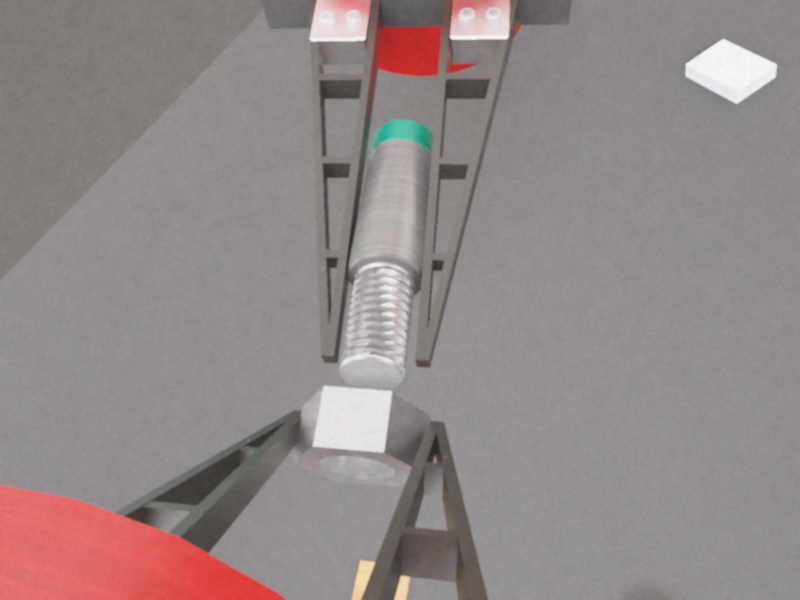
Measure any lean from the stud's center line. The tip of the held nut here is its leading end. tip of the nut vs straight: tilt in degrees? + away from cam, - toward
-7.9°
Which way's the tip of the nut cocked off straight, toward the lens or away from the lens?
Toward
